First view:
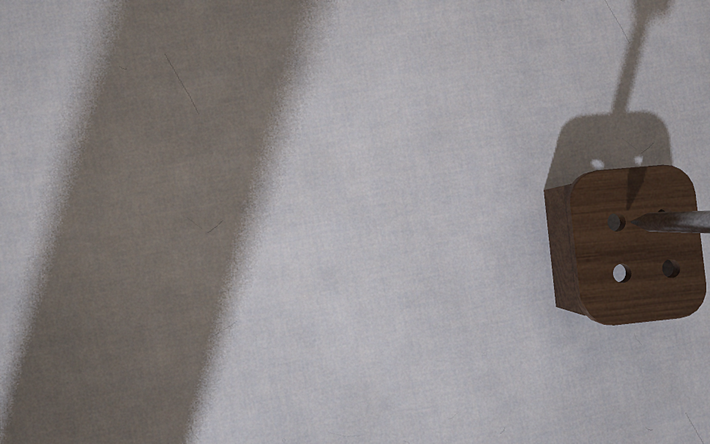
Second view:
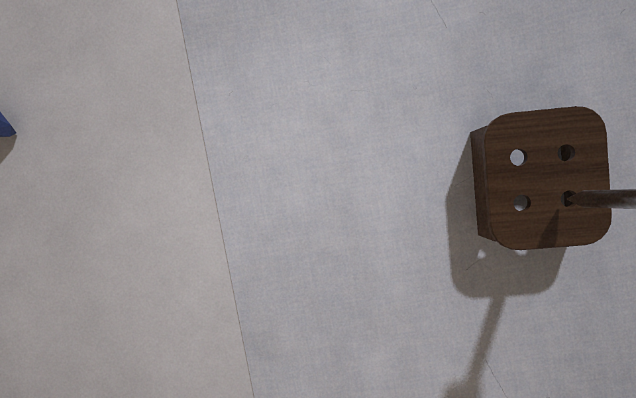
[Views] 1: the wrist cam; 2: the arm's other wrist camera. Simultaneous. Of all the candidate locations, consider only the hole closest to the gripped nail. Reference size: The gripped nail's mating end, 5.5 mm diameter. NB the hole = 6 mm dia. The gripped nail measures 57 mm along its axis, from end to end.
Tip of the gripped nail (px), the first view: [631, 222]
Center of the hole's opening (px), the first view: [616, 222]
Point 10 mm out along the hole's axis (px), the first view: [639, 220]
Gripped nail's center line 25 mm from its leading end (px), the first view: [697, 222]
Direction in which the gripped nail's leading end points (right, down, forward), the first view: [0.00, 0.00, 1.00]
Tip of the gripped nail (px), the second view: [568, 198]
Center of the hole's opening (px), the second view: [569, 198]
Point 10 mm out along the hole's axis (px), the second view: [588, 200]
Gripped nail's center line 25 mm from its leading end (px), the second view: [627, 198]
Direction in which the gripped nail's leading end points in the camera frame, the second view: [0.00, 0.00, 1.00]
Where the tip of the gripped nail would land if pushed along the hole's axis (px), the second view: [562, 198]
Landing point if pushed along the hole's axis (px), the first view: [624, 222]
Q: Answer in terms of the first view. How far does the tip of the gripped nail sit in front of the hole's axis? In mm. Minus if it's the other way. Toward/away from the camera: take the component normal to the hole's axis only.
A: -2.5
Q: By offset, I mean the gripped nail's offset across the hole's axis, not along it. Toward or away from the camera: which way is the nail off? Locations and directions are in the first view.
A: Away from the camera
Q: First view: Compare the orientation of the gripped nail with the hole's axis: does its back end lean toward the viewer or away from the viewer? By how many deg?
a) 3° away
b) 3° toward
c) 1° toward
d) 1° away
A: b
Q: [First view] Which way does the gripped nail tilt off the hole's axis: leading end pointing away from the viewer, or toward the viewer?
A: Away
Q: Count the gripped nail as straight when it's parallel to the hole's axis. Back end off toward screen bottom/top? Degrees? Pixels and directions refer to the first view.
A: Toward screen bottom, 2°
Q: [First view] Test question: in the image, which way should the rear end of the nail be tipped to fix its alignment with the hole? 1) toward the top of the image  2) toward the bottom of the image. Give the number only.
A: 1
